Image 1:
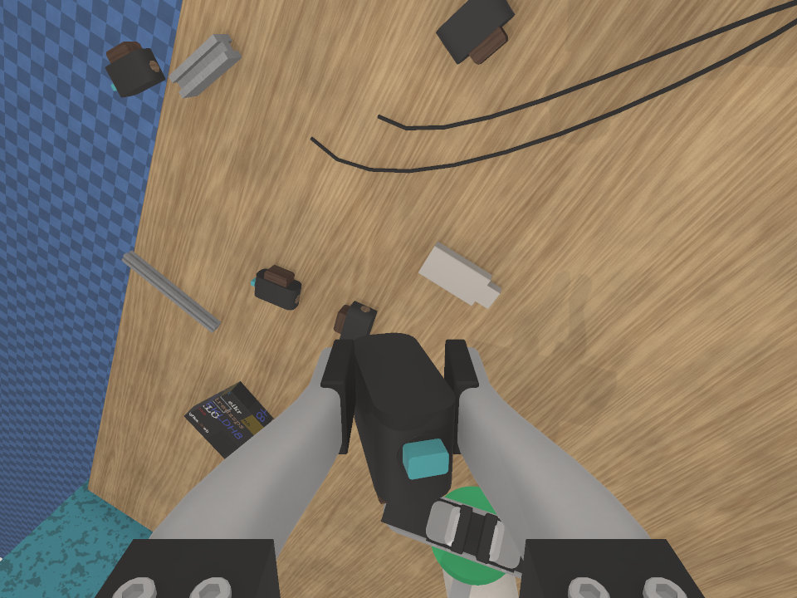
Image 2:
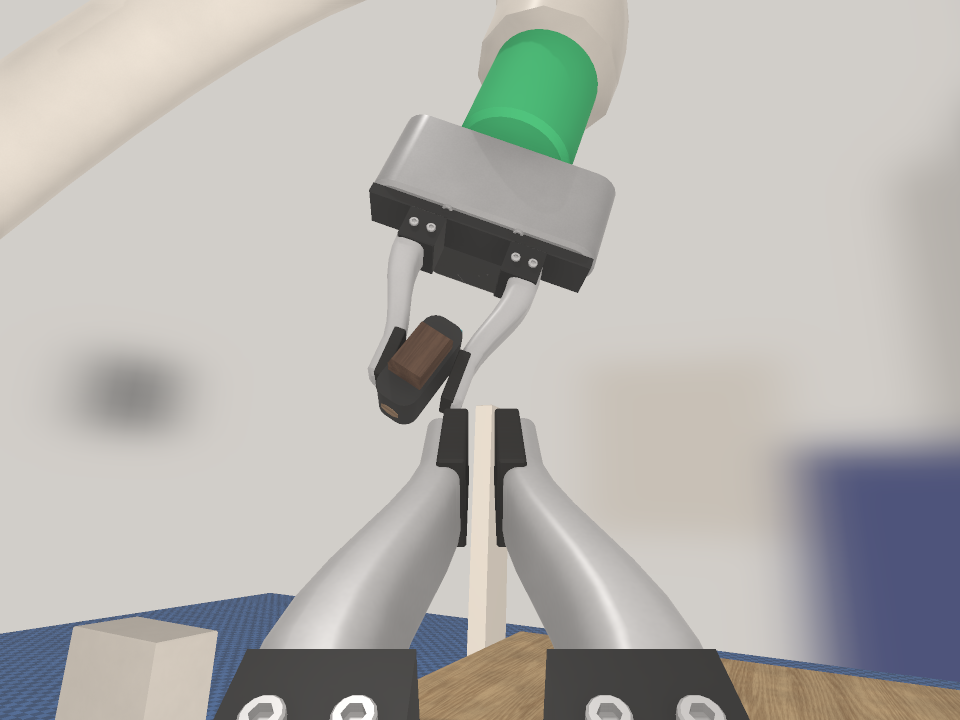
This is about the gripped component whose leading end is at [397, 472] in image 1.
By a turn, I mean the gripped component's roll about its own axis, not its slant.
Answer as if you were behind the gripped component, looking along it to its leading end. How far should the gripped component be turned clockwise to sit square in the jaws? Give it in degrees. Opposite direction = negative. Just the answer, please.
14.3

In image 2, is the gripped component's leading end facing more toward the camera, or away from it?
toward

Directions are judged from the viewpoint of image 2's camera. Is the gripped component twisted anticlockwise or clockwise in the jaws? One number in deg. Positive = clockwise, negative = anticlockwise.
14.3

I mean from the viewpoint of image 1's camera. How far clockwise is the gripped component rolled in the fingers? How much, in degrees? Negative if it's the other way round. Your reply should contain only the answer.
-14.3
